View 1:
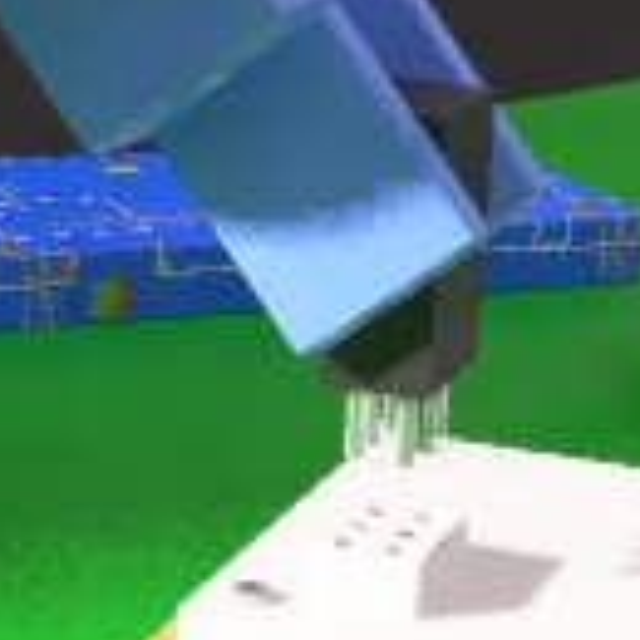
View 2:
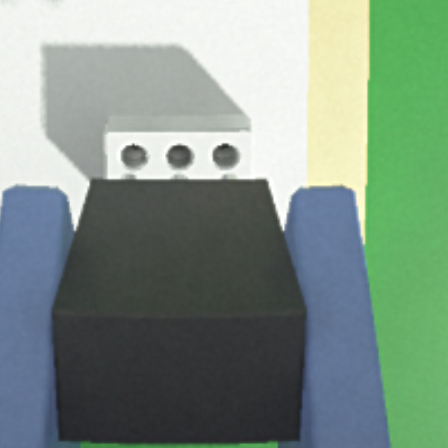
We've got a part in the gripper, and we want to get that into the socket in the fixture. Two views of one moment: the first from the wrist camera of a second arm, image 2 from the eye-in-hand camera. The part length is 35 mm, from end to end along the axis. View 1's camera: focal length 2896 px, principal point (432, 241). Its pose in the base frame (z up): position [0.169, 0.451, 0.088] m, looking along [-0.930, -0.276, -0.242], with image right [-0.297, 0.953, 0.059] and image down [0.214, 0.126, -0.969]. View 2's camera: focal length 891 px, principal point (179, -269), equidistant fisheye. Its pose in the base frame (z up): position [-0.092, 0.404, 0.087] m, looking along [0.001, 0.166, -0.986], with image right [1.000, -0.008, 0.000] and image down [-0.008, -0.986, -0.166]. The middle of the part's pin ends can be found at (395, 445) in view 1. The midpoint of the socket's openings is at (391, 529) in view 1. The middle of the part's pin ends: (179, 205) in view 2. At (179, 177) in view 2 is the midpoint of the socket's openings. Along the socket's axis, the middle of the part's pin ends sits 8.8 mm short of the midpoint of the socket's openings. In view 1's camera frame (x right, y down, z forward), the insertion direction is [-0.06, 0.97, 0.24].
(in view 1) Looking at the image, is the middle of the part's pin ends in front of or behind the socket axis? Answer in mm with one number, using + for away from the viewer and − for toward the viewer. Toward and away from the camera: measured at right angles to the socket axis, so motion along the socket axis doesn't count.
0.0
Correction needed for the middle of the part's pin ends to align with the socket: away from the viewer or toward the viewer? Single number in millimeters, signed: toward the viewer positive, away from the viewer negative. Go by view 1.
0.0
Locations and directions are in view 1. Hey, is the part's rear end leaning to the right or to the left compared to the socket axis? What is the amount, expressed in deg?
0°
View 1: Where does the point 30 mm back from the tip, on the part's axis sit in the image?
(412, 149)
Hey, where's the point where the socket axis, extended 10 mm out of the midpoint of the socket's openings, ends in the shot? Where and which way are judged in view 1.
(396, 433)
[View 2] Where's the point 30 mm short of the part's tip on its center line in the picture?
(179, 346)
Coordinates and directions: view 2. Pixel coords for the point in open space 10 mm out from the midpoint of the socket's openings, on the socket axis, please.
(179, 208)
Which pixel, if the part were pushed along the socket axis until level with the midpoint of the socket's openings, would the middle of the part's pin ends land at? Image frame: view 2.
(179, 177)
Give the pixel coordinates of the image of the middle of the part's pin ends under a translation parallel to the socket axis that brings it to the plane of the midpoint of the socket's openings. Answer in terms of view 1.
(390, 529)
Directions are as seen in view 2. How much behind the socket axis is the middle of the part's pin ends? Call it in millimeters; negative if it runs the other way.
0.0
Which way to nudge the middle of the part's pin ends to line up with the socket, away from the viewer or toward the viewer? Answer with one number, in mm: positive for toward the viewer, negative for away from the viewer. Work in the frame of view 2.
0.0
